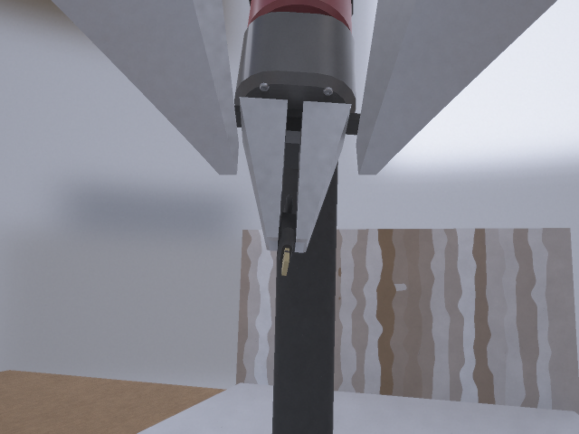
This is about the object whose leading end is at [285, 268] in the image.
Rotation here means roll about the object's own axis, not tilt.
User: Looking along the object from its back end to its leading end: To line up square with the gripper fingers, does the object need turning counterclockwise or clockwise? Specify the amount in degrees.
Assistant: clockwise, 6.6°
